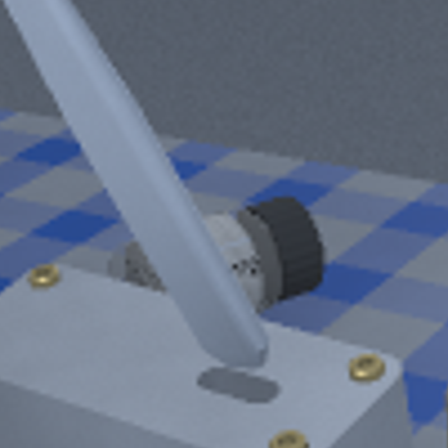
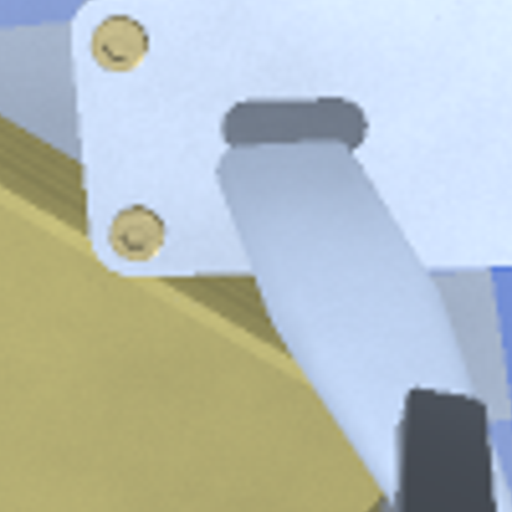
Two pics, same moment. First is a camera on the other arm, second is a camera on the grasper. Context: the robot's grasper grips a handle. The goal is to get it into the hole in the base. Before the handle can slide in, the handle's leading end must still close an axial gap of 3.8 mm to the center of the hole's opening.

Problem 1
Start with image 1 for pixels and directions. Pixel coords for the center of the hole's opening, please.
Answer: [238, 384]
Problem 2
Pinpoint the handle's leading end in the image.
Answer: [246, 362]
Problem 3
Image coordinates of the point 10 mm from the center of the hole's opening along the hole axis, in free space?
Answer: [227, 336]
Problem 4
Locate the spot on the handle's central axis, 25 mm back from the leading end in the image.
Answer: [176, 241]
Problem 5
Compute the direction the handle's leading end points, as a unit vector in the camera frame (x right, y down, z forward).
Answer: [0.44, 0.74, 0.50]
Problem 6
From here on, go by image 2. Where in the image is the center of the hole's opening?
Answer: [294, 127]
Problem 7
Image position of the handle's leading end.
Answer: [281, 157]
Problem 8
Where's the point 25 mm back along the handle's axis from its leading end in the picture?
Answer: [315, 225]
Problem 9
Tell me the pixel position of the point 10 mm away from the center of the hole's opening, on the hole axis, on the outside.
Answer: [282, 164]
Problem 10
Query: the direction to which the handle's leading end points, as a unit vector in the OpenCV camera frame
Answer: [-0.20, -0.08, 0.98]
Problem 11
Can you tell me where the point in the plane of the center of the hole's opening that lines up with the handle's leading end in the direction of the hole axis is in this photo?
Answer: [285, 144]
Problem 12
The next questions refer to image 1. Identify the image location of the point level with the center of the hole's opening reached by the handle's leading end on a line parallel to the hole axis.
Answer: [250, 380]
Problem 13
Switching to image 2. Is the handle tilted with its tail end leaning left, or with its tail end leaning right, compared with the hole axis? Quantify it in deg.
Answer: 12° right
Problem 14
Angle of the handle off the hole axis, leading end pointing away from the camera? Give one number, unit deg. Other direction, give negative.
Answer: 12
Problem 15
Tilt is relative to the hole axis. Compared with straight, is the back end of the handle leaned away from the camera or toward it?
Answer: Toward the camera
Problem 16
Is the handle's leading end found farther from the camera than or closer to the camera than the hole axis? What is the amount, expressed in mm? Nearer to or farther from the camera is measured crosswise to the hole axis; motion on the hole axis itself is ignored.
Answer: 2.2 mm farther
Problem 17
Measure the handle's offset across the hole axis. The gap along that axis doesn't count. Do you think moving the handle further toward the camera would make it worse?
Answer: No
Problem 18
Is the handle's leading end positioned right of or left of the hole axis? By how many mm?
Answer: 0.4 mm left
